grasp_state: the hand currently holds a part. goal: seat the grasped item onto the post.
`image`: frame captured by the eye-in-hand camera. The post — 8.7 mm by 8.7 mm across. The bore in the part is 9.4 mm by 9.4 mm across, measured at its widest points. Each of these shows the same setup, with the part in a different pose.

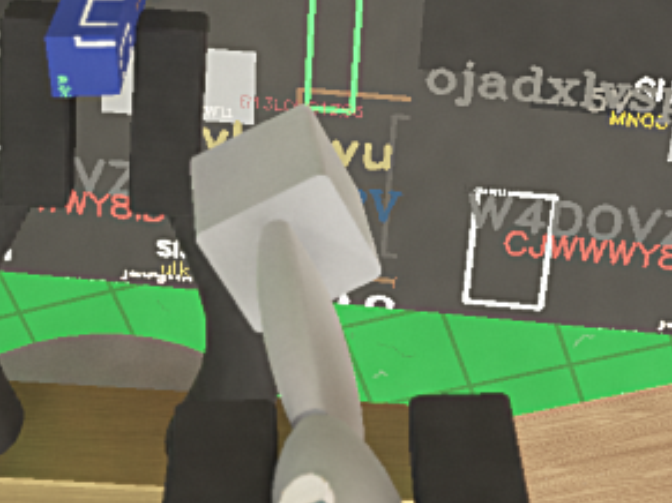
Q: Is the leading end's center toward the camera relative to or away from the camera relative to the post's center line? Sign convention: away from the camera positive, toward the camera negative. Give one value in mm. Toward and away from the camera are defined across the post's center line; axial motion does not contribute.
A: 11.0

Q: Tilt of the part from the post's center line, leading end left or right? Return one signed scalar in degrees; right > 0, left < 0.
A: -8

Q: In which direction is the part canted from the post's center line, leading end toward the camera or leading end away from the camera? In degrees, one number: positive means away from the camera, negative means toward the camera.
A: 2

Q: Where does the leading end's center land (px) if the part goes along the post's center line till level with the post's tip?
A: (276, 171)

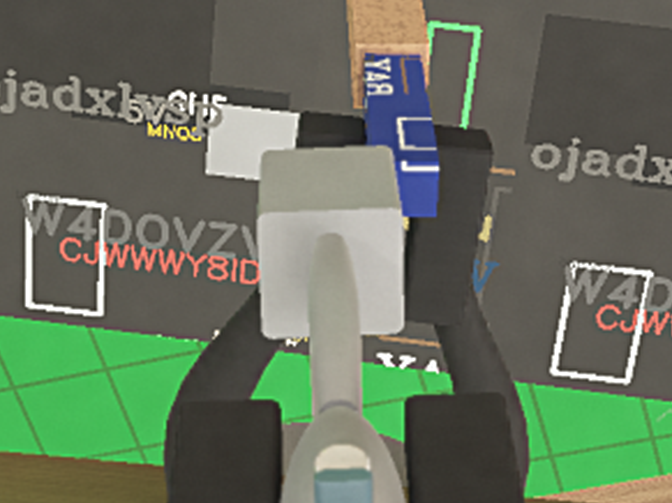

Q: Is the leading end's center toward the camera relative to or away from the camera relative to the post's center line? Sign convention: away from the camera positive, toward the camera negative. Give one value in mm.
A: 1.1

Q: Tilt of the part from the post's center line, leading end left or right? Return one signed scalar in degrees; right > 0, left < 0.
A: -1

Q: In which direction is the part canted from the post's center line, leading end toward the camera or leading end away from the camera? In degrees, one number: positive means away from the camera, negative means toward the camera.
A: 5

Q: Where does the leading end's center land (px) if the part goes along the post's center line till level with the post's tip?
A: (328, 201)

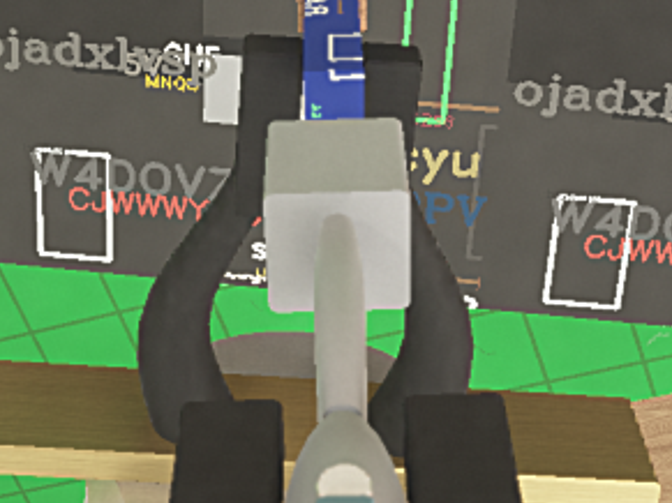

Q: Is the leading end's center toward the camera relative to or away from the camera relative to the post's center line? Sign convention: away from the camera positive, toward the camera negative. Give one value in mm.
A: 0.0

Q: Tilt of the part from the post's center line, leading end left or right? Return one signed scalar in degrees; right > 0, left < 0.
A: 0

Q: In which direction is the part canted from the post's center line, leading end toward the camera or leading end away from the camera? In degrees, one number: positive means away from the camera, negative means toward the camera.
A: 0

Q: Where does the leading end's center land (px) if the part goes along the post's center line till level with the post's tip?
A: (334, 96)

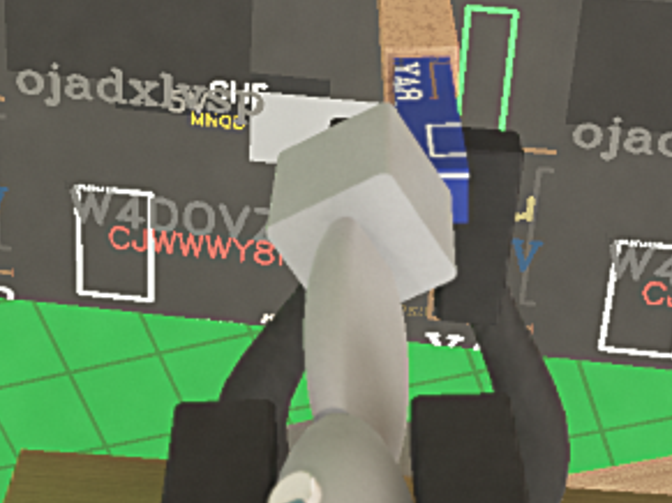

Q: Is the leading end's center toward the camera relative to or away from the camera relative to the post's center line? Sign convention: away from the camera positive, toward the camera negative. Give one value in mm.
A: -5.3

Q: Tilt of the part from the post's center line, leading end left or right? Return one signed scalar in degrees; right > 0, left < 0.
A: 3

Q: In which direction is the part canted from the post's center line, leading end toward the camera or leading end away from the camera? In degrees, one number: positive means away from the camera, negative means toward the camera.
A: 0

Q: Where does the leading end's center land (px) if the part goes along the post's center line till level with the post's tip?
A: (364, 168)

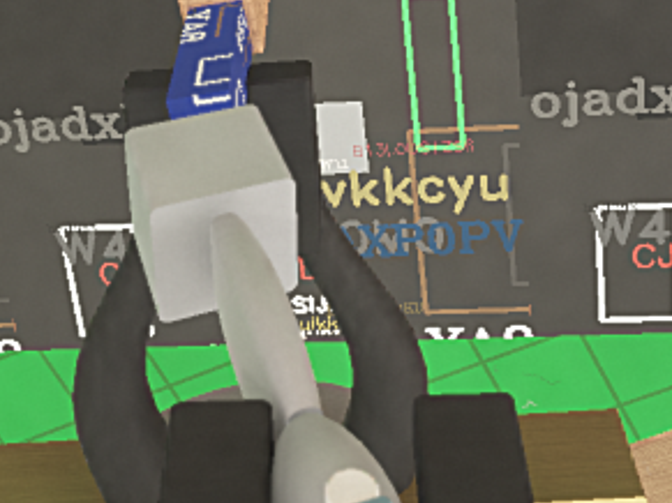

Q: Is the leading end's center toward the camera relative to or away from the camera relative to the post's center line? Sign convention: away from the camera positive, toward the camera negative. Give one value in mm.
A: 0.1

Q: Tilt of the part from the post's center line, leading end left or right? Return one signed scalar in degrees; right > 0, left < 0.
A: -20

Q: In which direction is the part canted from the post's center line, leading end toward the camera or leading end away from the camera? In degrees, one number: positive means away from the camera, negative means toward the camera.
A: -2

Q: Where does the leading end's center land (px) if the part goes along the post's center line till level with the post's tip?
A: (203, 123)

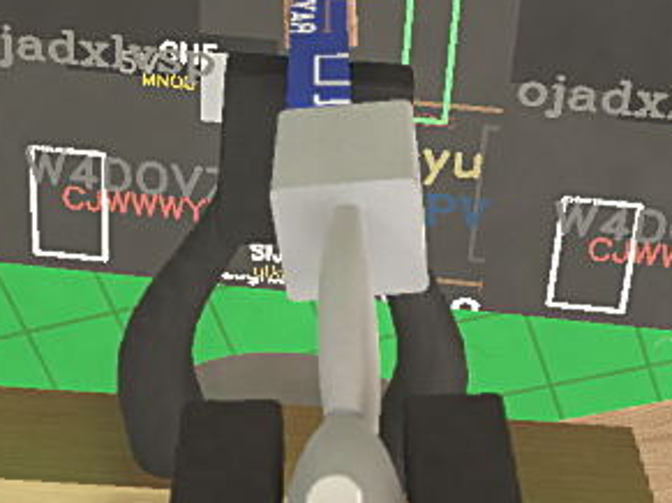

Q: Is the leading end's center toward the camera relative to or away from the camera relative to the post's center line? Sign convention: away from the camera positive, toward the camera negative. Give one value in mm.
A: -0.7

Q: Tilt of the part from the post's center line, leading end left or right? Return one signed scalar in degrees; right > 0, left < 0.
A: 1

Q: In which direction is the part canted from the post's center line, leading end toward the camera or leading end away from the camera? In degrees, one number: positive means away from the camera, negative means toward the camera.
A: -2

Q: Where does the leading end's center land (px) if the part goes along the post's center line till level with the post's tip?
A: (350, 118)

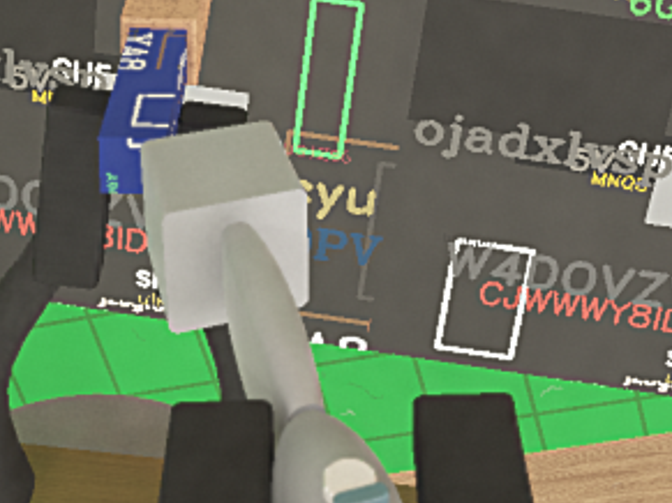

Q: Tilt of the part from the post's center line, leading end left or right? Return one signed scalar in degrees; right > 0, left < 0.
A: -16

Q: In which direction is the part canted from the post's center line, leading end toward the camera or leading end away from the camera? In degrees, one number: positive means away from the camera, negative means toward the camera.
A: 4

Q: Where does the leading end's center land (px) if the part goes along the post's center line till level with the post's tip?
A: (211, 174)
